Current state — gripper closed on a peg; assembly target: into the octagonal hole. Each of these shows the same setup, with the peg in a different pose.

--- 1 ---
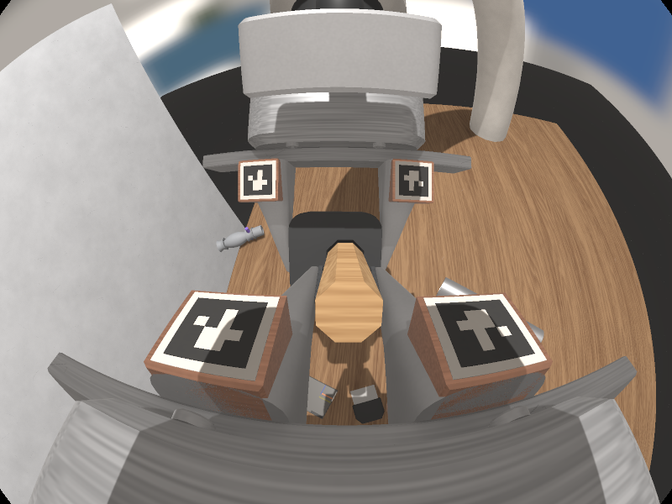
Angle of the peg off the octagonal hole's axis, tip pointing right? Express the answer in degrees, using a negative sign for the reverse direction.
0.0

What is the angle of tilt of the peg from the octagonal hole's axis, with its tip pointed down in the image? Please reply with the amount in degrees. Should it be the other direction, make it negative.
0.0
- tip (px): (345, 259)
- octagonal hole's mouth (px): (345, 258)

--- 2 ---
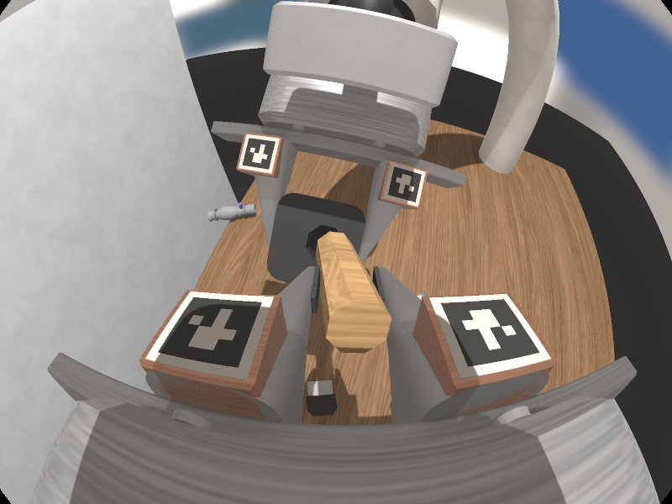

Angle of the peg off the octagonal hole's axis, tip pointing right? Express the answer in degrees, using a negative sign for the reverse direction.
-7.0

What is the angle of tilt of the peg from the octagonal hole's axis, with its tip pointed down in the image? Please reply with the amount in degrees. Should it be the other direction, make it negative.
-9.3
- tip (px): (333, 248)
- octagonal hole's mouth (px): (324, 244)

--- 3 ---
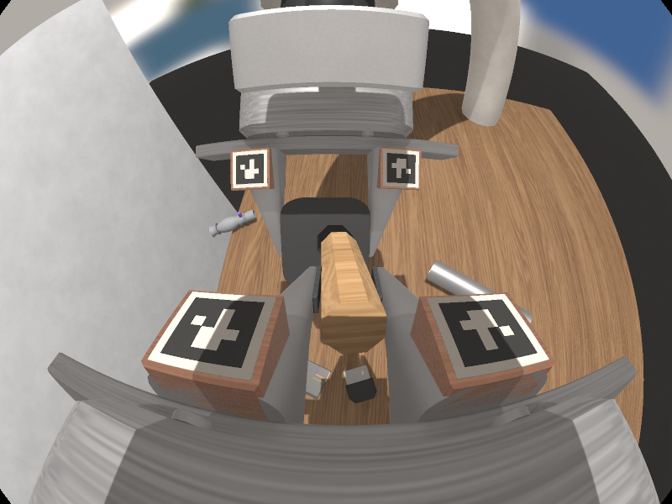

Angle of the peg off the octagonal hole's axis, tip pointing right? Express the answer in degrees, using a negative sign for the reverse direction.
-2.4

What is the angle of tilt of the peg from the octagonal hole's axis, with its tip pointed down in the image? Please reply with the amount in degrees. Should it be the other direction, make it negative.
-5.5
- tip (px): (339, 248)
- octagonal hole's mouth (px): (335, 243)

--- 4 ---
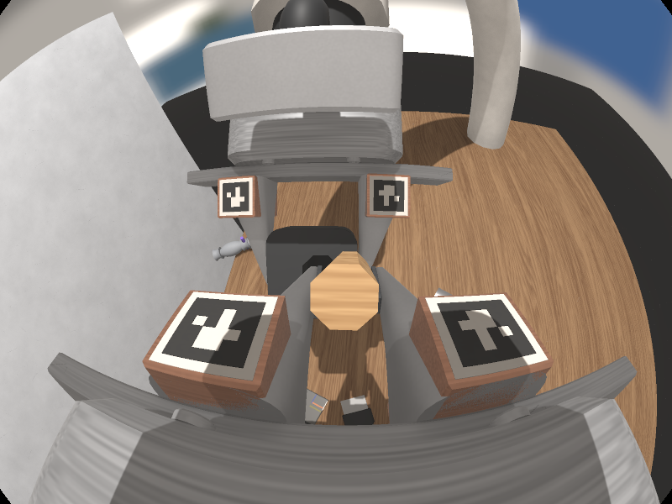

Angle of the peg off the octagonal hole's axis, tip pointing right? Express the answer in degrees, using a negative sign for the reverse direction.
2.4

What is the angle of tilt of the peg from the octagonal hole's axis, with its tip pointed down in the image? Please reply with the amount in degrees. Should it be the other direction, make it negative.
6.1
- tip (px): (349, 268)
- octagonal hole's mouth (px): (320, 273)
